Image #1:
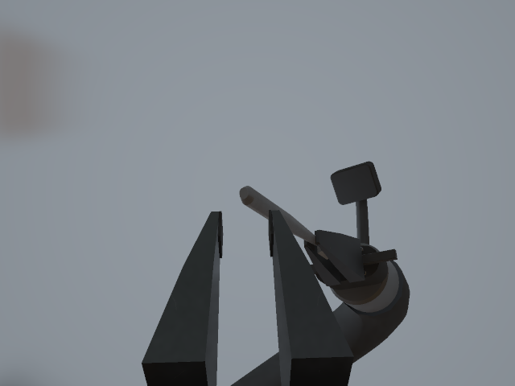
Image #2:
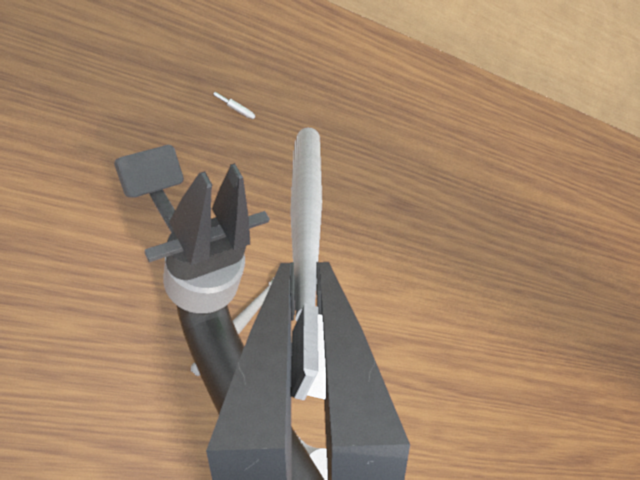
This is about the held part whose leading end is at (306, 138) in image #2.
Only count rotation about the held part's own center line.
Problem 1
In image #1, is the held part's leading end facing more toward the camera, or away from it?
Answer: Toward
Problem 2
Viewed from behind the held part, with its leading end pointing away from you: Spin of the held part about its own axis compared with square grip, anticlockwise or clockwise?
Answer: Clockwise
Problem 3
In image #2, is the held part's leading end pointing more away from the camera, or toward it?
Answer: Away
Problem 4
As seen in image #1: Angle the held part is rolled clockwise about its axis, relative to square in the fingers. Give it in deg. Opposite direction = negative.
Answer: -20
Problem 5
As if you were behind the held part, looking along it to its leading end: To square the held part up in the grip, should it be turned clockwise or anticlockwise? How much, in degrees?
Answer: Anticlockwise, 20 deg
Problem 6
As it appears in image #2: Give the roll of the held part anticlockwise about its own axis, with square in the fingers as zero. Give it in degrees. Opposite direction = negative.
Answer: -20
